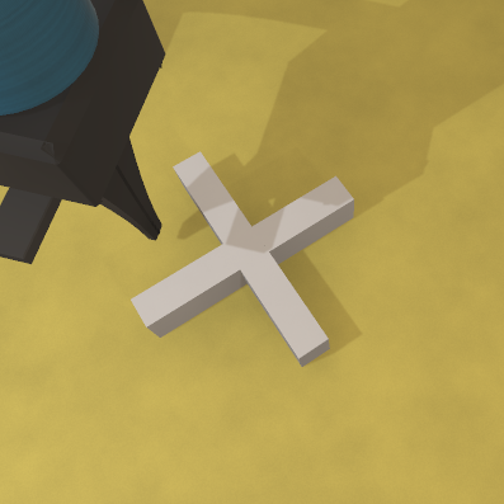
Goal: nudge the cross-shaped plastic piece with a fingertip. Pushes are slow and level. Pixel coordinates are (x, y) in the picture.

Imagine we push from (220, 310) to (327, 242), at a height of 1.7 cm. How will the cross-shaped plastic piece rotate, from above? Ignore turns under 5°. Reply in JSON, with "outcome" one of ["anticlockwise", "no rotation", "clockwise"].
{"outcome": "anticlockwise"}

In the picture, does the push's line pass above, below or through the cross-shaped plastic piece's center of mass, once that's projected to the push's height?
Below it

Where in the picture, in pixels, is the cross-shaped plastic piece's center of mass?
(249, 255)

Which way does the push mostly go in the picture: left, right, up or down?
right
